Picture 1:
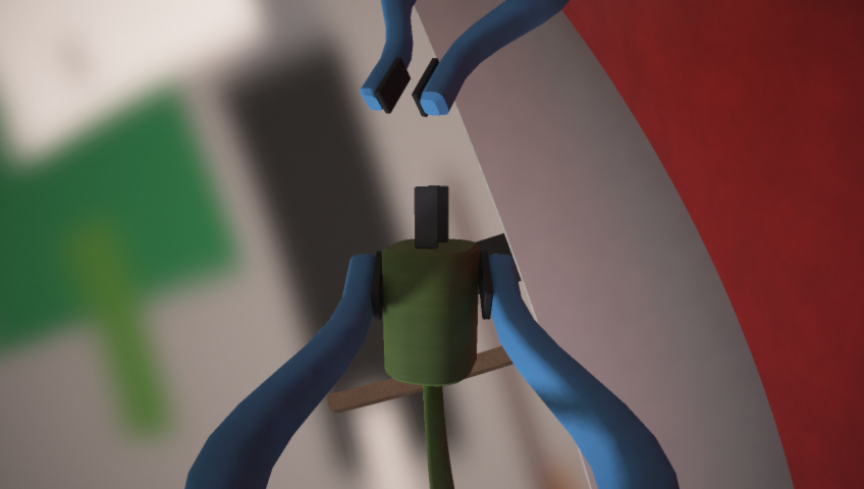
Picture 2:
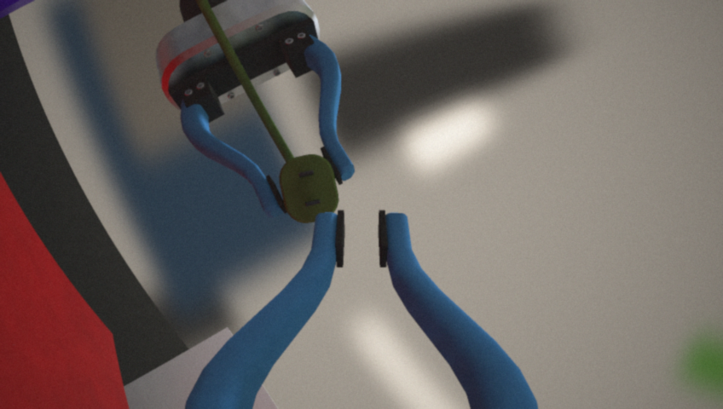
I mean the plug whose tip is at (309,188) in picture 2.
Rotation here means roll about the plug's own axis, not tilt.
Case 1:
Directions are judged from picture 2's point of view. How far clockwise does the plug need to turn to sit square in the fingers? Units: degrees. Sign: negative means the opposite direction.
-15
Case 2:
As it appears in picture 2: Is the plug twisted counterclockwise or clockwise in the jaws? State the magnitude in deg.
Clockwise, 15°
